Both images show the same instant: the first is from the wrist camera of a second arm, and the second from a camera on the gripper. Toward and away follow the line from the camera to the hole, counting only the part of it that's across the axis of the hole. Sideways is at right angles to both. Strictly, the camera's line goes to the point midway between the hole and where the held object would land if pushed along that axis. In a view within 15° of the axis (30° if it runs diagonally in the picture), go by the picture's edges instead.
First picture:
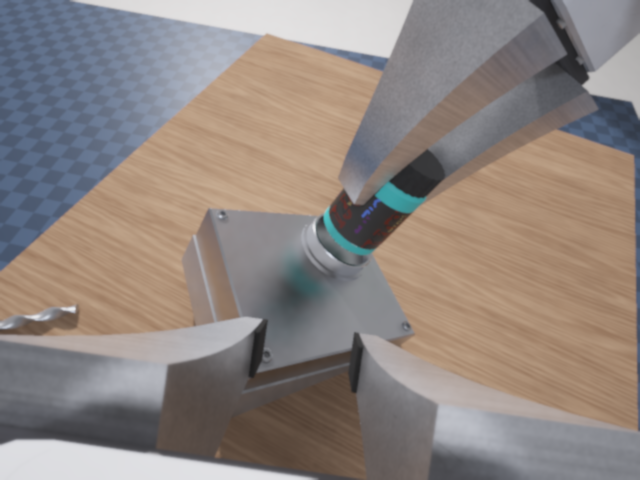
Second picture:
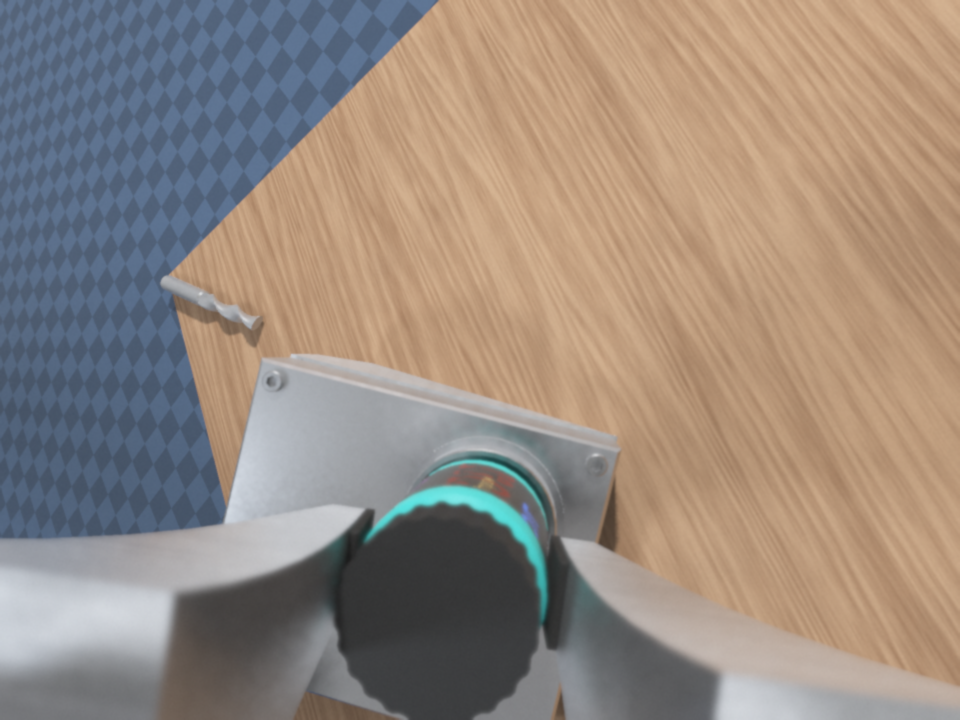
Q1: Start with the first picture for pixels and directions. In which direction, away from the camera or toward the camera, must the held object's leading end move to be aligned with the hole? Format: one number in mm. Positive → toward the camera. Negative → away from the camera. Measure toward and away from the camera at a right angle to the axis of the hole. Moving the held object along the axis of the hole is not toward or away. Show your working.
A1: The first picture: leading end at (349, 231), hole at (344, 238)
The second picture: leading end at (475, 531), hole at (477, 527)
Let g be the gap along the axis, d the offset away from the first picture's camera, and s the offset to the right in the first picture
s ≈ -0.5 mm
In the first picture it looks 4.7 mm out along the axis: 0.81 g + 0.58 d = 4.7
In the second picture it looks 1.0 mm out along the axis: 0.26 g - 0.68 d + 0.69 s = 1.0
Solving: g = 5.7 mm, d = 0.2 mm
Answer: +0.2
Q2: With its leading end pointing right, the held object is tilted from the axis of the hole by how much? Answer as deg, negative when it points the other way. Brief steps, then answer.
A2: Leading end at (349, 231)
50 mm back along its center line: (406, 167)
If it were straight, that would be at (406, 167)
The difference has a component of 0.2 px left
At about 2.08 px/mm, that's 0.2 / 2.08 = 0.1 mm
Its rear end leans asin(0.1 / 50) = 0° that way
Answer: 0
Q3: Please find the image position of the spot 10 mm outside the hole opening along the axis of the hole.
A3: (353, 227)
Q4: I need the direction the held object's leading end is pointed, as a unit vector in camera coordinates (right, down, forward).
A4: [-0.50, 0.61, 0.62]
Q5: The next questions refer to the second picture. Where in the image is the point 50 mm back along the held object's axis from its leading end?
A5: (443, 602)
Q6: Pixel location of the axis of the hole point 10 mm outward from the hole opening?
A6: (472, 538)
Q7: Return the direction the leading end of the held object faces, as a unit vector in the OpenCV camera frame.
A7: [0.10, 0.00, 0.99]
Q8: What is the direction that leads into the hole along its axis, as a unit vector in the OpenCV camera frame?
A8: [0.10, 0.00, 0.99]
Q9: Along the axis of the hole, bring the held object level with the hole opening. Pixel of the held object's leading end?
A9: (477, 525)
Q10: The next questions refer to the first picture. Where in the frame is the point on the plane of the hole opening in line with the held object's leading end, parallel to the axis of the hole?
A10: (343, 237)
